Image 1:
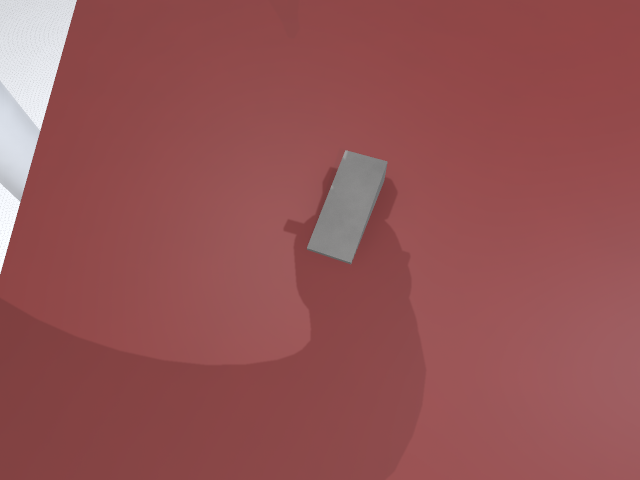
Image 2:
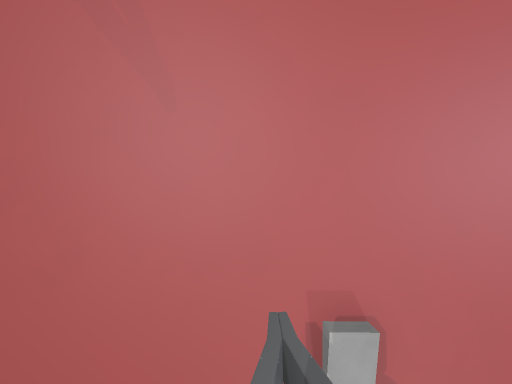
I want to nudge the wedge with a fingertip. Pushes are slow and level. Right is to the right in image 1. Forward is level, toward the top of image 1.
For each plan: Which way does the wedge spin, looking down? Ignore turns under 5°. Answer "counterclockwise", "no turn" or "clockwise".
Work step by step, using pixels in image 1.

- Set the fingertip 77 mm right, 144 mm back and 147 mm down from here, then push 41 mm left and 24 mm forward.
Center of mass: (352, 196)
Path: (395, 234) to (349, 214)
Looking along the push, its line passes 18 mm left of the center of mass.
Pushing on the left turns it clockwise.
Answer: clockwise
